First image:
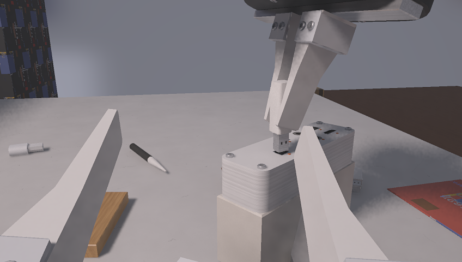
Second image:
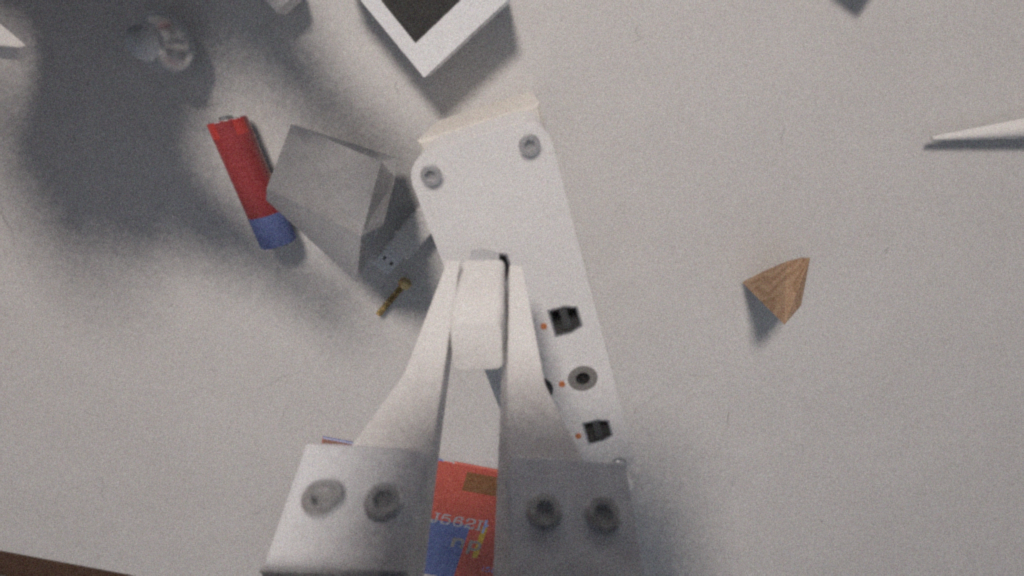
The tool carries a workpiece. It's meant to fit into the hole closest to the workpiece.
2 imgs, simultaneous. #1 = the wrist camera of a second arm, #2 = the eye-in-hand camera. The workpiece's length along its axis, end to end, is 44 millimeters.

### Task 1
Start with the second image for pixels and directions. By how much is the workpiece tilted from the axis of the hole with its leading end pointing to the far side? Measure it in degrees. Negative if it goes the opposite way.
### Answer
1
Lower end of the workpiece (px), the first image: (279, 149)
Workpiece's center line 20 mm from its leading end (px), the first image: (280, 119)
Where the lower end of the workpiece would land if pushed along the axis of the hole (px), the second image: (486, 259)
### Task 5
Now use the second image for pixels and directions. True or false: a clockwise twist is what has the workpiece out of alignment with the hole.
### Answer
True
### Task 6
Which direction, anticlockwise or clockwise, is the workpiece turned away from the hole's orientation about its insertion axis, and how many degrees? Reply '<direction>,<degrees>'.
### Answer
clockwise,15
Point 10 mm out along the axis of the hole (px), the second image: (495, 283)
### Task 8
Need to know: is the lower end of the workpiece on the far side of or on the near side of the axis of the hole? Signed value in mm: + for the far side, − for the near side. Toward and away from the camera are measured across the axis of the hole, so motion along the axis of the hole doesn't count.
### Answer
-3
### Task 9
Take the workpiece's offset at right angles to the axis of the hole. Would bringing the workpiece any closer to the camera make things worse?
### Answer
Yes
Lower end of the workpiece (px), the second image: (485, 263)
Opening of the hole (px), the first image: (280, 151)
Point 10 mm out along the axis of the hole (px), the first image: (281, 137)
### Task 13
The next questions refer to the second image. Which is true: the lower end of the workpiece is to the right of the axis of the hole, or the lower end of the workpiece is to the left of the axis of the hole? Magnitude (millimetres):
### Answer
3 mm left
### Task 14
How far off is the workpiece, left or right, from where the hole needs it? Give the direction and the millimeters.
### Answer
3 mm left
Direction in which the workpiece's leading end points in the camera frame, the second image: [-0.01, -0.39, 0.92]
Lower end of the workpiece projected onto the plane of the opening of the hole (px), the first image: (279, 153)
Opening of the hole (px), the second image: (495, 268)
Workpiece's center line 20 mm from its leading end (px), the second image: (482, 294)
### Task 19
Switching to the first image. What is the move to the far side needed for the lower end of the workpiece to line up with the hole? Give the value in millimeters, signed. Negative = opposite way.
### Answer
4
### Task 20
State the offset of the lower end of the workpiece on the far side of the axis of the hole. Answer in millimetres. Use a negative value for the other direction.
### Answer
-4
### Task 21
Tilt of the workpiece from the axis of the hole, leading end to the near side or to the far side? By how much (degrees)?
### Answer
1° to the far side
